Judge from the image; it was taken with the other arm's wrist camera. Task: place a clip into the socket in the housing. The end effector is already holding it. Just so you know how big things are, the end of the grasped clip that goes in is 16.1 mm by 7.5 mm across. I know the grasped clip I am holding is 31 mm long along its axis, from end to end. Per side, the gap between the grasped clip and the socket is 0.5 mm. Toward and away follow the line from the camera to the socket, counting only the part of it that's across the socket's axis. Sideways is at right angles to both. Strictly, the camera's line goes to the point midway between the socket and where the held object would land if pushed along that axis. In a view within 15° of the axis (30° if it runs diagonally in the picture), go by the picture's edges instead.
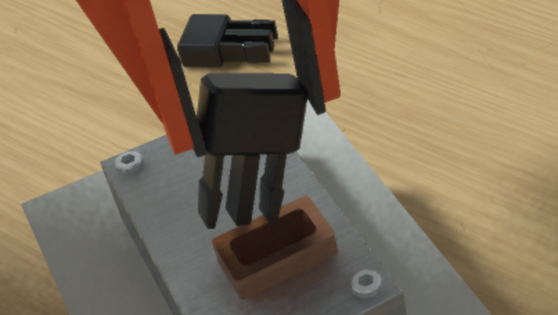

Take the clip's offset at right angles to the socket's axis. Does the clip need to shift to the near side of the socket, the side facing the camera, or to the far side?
near

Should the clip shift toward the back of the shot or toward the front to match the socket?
Toward the front

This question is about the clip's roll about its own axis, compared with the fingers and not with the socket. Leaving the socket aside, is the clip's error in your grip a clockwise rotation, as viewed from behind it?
No

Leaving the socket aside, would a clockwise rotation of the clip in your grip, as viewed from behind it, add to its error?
No

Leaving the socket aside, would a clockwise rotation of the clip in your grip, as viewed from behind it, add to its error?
No

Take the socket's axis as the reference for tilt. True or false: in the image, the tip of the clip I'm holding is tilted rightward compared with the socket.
False

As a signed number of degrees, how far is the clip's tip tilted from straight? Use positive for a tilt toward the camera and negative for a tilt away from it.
+17°

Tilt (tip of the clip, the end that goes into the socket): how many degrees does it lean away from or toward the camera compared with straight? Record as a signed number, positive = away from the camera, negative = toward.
-17°

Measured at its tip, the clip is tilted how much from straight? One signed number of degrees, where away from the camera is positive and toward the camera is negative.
-17°

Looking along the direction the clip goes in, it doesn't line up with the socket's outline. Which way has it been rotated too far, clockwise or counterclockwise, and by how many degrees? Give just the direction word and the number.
clockwise 6

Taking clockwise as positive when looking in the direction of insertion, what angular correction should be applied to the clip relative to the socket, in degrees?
-6°

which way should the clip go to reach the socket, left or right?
right
